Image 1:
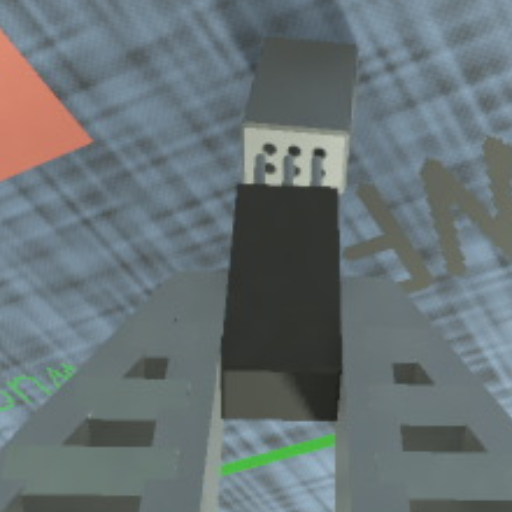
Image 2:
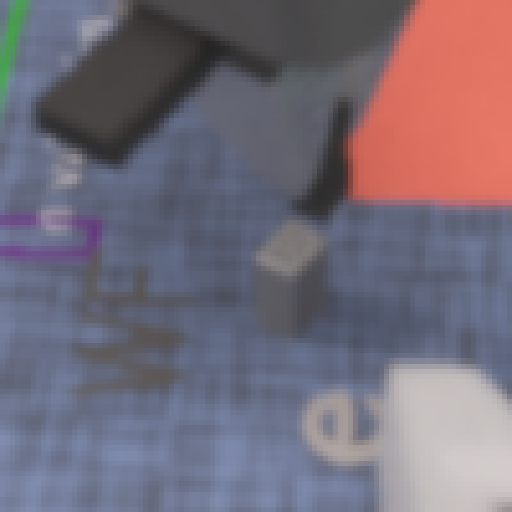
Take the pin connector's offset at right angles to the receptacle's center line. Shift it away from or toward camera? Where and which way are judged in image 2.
Away

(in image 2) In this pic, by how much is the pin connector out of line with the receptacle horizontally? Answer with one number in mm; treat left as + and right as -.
-5 mm

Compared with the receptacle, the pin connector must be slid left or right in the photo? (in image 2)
Left

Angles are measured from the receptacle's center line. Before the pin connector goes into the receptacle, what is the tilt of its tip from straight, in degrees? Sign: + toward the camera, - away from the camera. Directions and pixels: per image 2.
-5°

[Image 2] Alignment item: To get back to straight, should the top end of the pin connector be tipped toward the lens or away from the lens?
The top end should be tipped 5° away from the lens.

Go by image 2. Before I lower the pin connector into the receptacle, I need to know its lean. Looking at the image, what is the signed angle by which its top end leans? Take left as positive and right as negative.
3°
